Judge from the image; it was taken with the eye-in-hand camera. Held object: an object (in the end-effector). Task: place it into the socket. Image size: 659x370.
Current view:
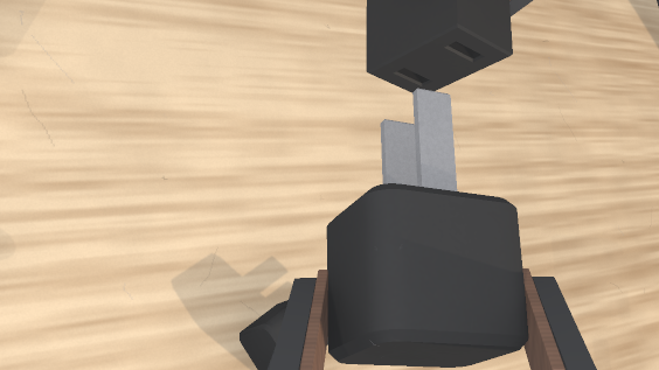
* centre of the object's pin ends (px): (414, 107)
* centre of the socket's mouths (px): (438, 65)
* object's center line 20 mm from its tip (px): (420, 217)
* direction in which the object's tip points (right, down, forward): [-0.04, -0.93, 0.35]
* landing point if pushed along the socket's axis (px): (413, 54)
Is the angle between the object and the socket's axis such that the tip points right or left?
left
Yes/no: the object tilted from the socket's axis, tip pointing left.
yes
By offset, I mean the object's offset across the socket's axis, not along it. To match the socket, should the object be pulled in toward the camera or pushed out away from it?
Pushed out
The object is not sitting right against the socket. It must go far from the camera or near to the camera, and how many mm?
Far from the camera, by 4.1 mm.
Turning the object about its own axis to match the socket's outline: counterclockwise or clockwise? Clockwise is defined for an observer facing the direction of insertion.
clockwise
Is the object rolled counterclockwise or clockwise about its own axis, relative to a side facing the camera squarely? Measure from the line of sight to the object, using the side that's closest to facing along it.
clockwise
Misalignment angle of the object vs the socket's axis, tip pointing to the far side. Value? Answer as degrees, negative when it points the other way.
-1
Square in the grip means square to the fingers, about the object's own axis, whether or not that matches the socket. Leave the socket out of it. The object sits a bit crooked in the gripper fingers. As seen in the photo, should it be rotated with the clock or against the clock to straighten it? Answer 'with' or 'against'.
against
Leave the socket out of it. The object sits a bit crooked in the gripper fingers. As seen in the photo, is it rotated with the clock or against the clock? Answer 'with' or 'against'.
with
